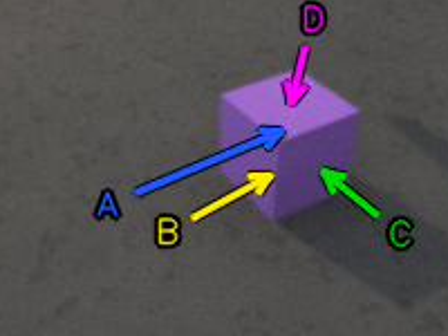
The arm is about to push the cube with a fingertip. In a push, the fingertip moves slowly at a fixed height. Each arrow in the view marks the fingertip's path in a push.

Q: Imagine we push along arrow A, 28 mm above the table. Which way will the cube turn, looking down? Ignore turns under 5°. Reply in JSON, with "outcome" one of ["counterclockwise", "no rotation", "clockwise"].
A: {"outcome": "counterclockwise"}

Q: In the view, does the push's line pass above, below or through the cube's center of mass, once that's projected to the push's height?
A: Below it

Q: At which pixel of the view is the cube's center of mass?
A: [285, 142]

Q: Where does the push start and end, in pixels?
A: From [137, 192] to [280, 131]
